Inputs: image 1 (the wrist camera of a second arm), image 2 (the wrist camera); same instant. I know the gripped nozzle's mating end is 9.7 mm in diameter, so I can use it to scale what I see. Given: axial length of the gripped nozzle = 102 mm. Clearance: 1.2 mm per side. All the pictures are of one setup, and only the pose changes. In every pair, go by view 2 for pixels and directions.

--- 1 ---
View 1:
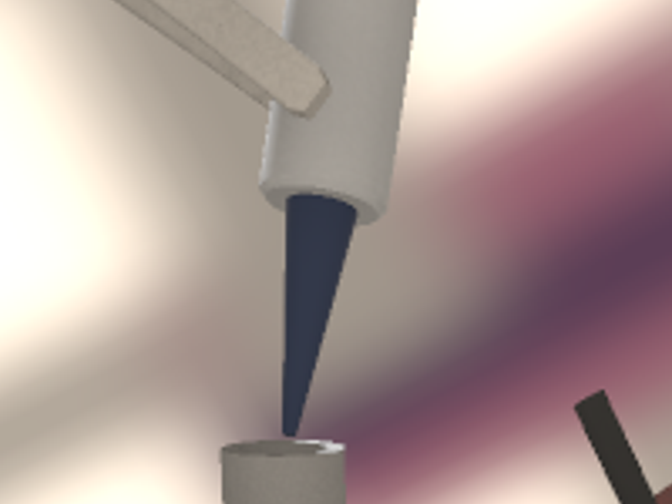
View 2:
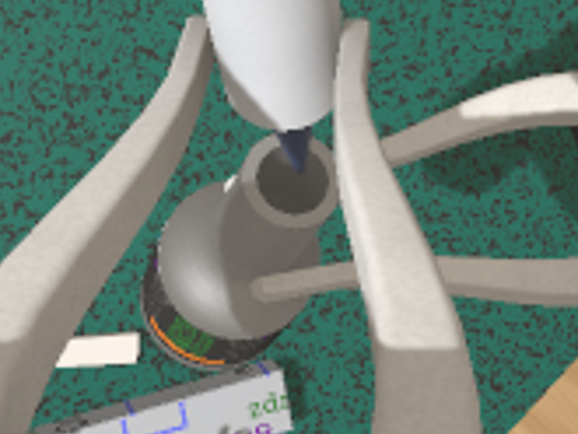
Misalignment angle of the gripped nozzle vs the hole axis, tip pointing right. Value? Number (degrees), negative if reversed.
17
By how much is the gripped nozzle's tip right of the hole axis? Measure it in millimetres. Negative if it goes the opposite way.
1
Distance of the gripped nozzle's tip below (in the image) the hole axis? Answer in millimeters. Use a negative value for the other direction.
-1
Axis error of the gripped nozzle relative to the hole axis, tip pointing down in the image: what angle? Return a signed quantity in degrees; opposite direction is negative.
3
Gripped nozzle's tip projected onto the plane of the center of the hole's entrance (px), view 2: (298, 172)
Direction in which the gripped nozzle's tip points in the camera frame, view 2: [-0.02, 0.48, 0.88]

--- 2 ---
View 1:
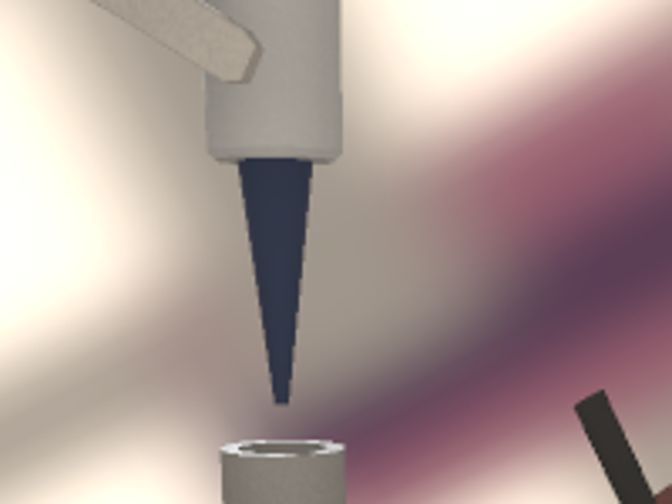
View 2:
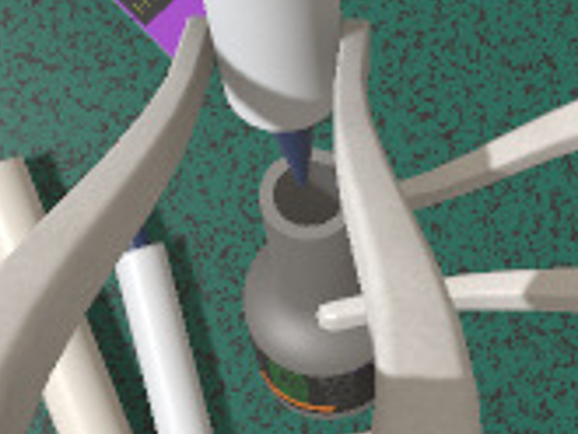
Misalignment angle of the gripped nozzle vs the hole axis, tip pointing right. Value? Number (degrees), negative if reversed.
1
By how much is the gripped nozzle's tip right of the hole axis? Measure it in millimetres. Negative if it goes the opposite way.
-1
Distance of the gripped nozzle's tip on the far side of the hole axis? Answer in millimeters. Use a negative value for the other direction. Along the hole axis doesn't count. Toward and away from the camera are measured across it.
0
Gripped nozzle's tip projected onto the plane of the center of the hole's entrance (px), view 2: (304, 195)
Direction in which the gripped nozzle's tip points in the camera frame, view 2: [-0.01, 0.52, 0.85]

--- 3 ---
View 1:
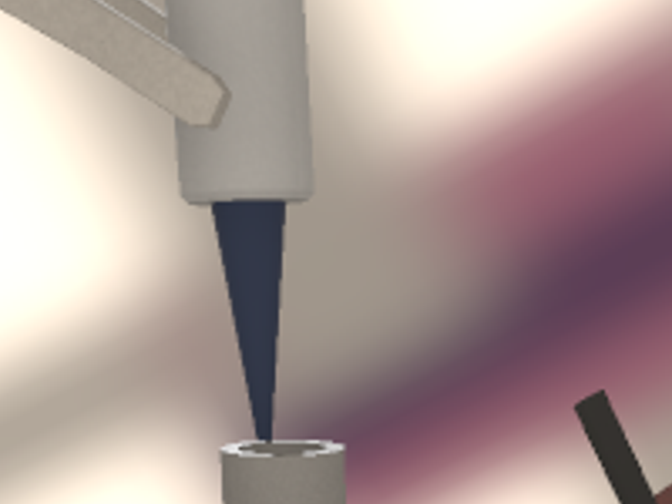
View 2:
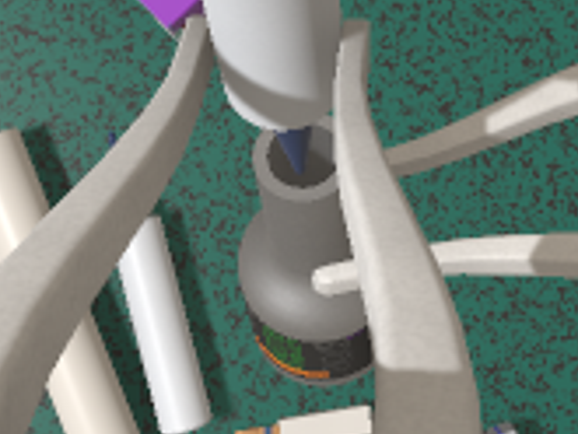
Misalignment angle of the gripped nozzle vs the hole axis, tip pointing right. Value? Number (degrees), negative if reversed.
0
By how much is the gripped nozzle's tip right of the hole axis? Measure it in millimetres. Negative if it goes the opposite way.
-1
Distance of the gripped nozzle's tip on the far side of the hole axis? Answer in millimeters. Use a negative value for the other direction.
-3
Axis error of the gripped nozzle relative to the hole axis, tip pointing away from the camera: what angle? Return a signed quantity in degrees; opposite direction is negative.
2
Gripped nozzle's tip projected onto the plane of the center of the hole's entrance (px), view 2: (300, 170)
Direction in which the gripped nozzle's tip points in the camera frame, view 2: [-0.02, 0.48, 0.88]

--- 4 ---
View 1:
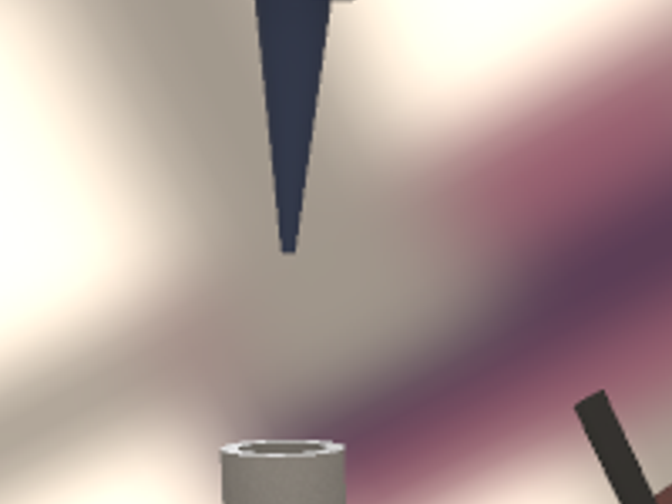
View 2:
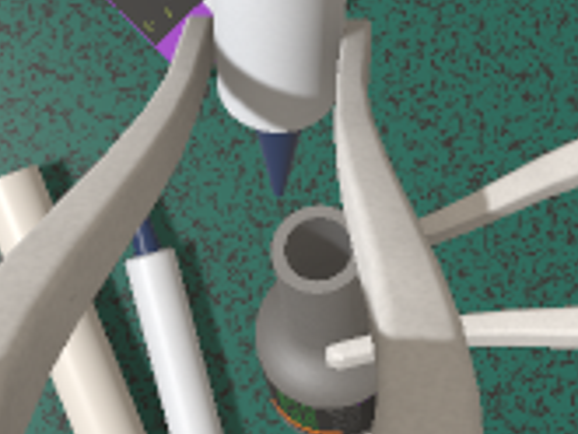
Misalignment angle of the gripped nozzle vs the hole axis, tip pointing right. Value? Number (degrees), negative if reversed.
-5
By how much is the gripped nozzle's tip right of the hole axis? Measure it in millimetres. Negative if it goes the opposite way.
-5
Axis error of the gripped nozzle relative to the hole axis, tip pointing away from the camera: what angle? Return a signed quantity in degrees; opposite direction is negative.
-4
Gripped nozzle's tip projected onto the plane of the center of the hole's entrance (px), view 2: (290, 251)
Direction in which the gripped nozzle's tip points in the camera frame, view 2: [-0.10, 0.57, 0.82]

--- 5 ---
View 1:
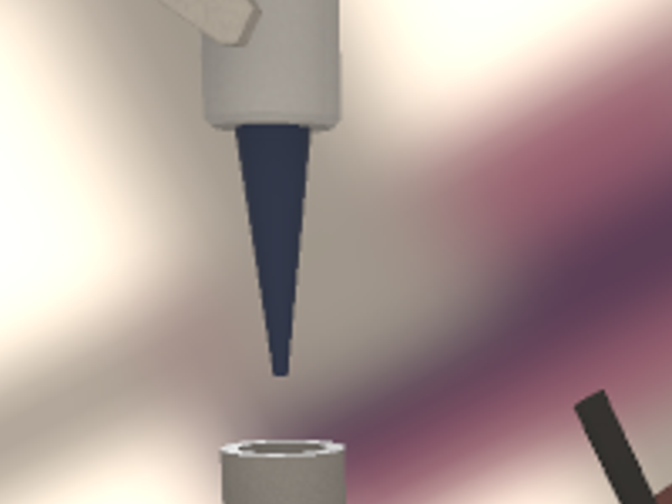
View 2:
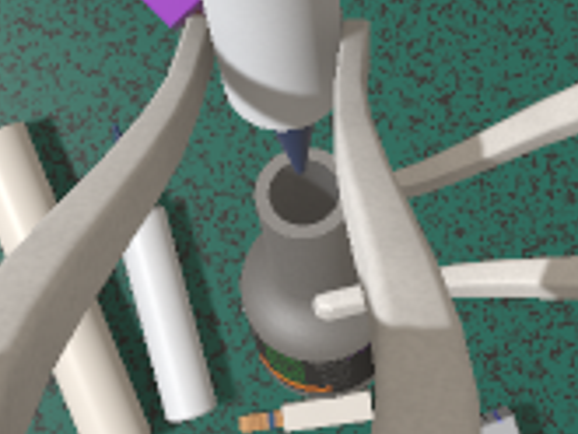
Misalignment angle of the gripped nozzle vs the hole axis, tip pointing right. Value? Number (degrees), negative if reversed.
0
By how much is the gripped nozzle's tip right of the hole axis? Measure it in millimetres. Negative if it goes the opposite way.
0
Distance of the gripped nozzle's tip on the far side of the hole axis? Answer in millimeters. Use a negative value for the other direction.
0
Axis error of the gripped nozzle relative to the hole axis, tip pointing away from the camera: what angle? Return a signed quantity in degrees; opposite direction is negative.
0
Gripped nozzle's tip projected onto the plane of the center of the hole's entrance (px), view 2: (304, 192)
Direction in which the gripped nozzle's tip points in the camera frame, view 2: [-0.02, 0.48, 0.88]

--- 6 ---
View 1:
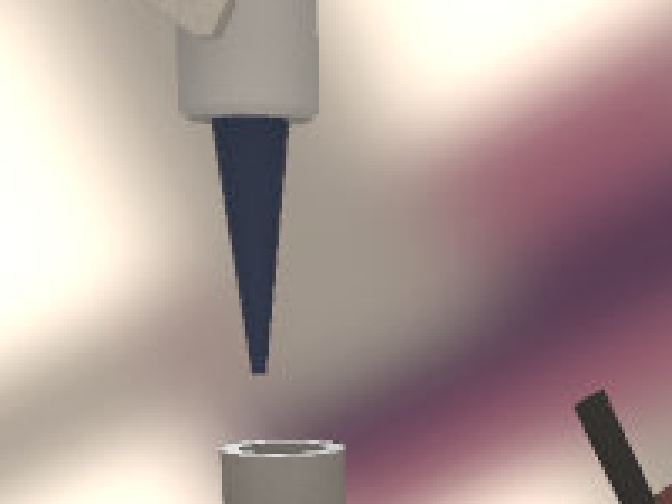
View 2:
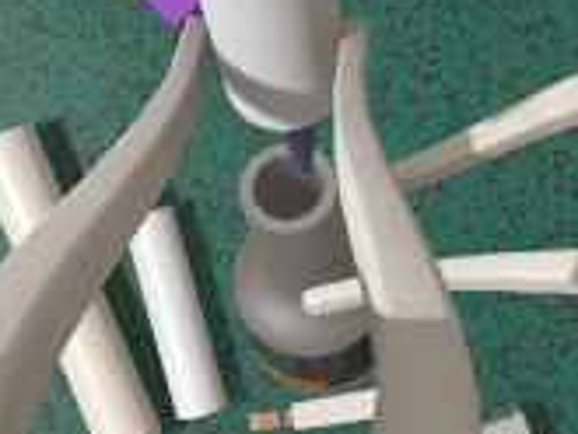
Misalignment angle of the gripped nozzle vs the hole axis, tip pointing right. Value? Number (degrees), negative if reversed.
0
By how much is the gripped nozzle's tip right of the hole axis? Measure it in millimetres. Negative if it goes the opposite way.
4
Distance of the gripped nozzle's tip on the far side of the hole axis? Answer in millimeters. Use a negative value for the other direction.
-2
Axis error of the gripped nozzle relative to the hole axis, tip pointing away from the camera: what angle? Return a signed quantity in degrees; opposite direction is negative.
0
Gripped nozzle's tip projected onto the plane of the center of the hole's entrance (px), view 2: (311, 193)
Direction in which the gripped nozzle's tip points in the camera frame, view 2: [0.00, 0.48, 0.88]
